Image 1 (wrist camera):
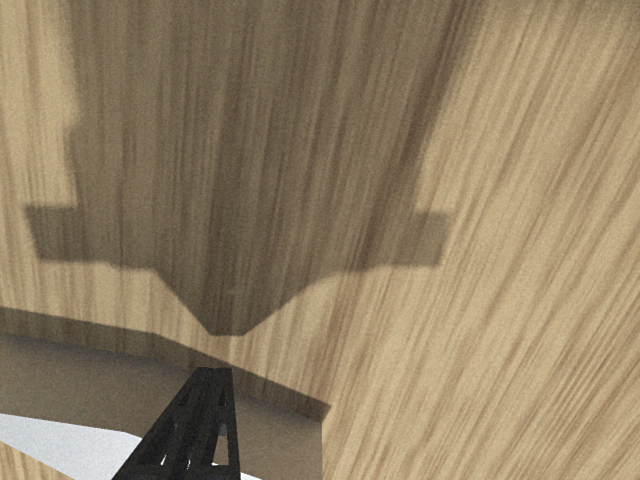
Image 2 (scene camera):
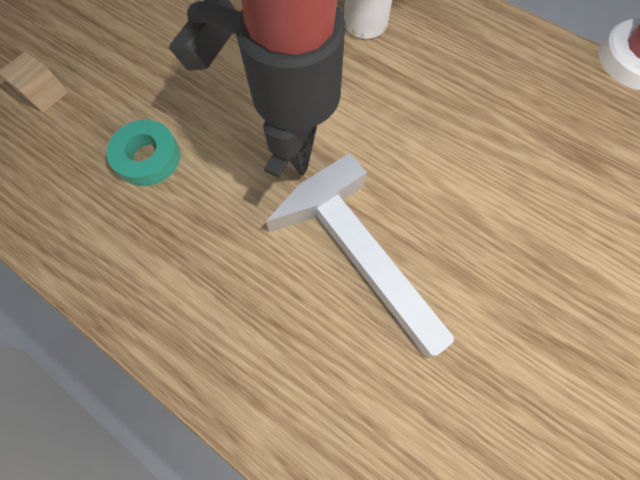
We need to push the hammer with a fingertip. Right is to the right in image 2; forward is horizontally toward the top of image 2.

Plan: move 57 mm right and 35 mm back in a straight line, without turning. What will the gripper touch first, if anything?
The hammer
